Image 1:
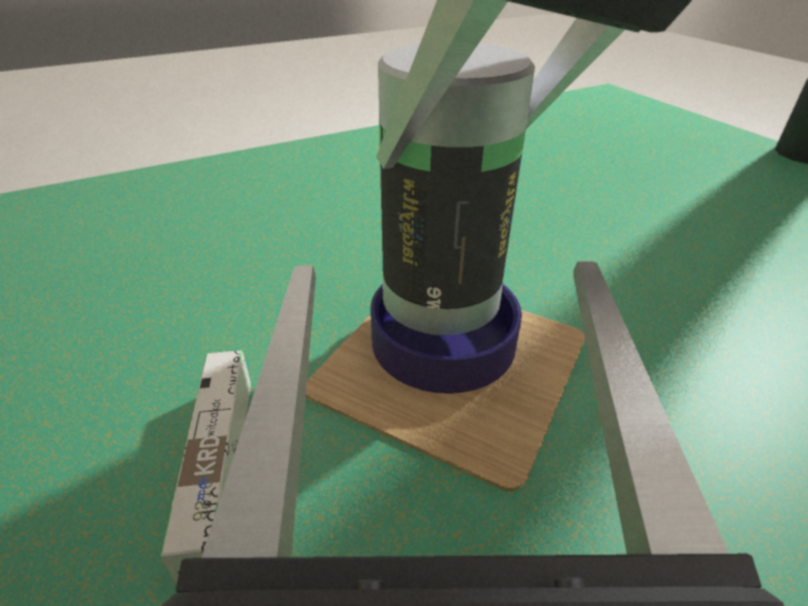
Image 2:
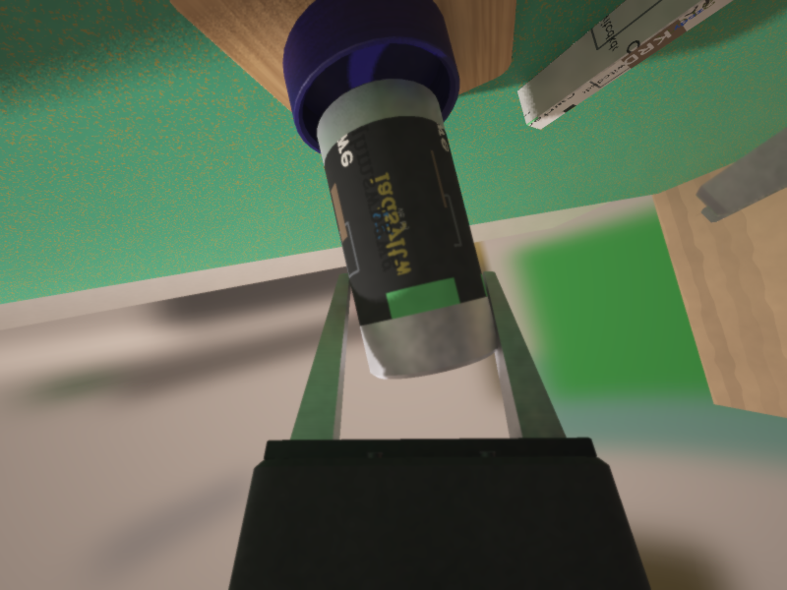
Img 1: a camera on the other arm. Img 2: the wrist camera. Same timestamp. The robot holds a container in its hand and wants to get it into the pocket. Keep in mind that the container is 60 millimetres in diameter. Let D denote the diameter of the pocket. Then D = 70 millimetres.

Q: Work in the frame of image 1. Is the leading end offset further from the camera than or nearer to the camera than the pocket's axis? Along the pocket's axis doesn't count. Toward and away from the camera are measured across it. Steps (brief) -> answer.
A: Image 1: leading end at (441, 299), pocket at (445, 306)
Image 2: leading end at (378, 125), pocket at (378, 116)
Let g be the gap along the axis, d the offset away from image 1's camera, and s the offset to the right in image 1
s ≈ -2.6 mm
In image 1 it looks 3.5 mm out along the axis: 0.78 g + 0.62 d = 3.5
In image 2 it looks -1.3 mm across the axis (right is positive): -0.81 d - 0.59 s = -1.3
Solving: g = 1.7 mm, d = 3.5 mm
Answer: Further
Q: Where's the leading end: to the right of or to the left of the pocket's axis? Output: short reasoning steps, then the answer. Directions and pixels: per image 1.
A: Leading end at (441, 299), pocket at (445, 306)
Gap along the axis ≈ 1.7 mm
Pushed straight in, it lands at (440, 301)
Its miss has a component of 5.0 px to the left
Scale that way ≈ 1.93 px/mm
Offset = 5.0 / 1.93 = 2.6 mm
Answer: Left
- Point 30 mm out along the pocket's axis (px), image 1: (448, 257)
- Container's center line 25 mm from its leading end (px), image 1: (443, 259)
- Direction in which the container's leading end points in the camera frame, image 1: [-0.01, 0.79, 0.62]
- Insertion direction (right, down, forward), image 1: [0.00, 0.79, 0.62]
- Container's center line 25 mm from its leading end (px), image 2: (389, 173)
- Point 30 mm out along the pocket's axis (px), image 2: (392, 175)
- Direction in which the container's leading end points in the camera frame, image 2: [-0.23, -0.97, 0.06]
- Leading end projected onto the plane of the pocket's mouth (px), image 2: (377, 122)
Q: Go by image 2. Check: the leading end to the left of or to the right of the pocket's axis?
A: Left
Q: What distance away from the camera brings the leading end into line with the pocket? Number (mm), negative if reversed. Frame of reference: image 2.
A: -4.2
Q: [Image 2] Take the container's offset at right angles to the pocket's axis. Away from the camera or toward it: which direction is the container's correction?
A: Toward the camera.
